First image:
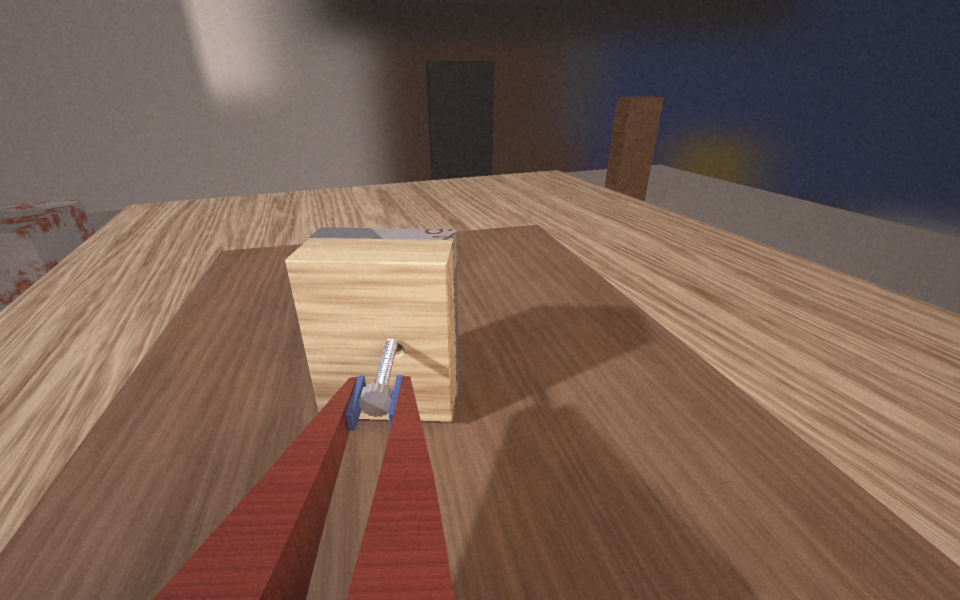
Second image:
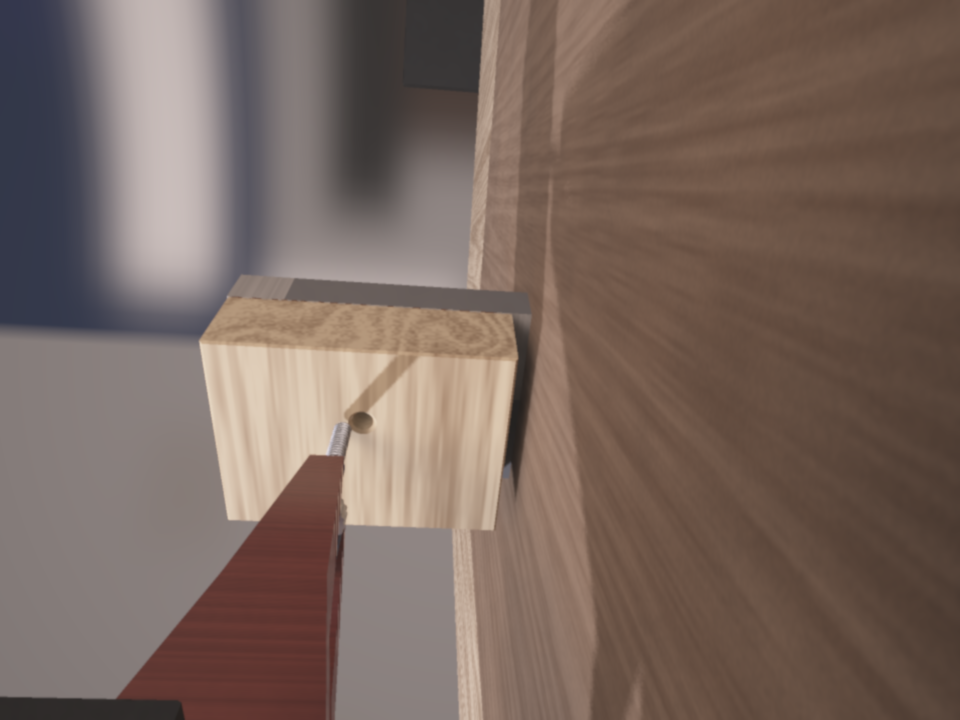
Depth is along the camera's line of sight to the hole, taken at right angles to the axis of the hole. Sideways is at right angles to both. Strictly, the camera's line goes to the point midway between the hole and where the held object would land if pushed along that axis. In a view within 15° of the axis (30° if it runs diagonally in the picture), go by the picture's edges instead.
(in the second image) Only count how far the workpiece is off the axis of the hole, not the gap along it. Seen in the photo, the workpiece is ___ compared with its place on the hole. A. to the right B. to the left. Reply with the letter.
B
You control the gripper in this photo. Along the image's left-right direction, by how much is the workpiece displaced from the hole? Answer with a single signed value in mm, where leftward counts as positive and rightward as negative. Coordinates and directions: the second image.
+4.8 mm
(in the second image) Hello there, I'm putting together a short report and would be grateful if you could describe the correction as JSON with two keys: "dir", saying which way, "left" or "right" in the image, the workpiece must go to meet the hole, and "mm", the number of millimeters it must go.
{"dir": "right", "mm": 4.8}
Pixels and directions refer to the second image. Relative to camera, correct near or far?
Near
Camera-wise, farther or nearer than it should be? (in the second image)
Farther
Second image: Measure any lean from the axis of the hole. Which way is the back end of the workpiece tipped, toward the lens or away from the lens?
Toward the lens
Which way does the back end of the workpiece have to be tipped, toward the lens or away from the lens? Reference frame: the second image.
Away from the lens
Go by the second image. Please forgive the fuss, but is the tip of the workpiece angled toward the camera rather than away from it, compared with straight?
No
